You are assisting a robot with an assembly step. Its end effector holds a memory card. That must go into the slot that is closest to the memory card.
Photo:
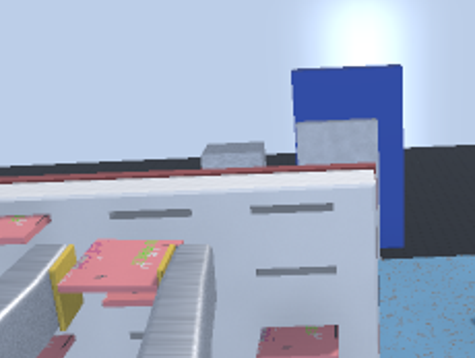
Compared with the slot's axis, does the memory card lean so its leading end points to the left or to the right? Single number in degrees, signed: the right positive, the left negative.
0
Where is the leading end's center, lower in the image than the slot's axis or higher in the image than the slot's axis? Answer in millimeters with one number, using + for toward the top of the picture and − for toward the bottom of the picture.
-3.3
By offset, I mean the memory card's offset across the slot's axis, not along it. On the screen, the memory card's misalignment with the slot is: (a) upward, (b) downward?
(b) downward
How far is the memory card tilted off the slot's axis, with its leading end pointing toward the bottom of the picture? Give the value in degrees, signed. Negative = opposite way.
0
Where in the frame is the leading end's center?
x=140, y=242
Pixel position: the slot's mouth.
x=150, y=214
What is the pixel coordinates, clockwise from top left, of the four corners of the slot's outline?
x=108, y=211, x=191, y=208, x=192, y=216, x=109, y=219
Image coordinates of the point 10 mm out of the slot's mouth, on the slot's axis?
x=142, y=225
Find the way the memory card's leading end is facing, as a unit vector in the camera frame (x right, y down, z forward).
[0.00, -0.40, 0.92]
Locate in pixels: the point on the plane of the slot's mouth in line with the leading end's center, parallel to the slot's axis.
x=153, y=224
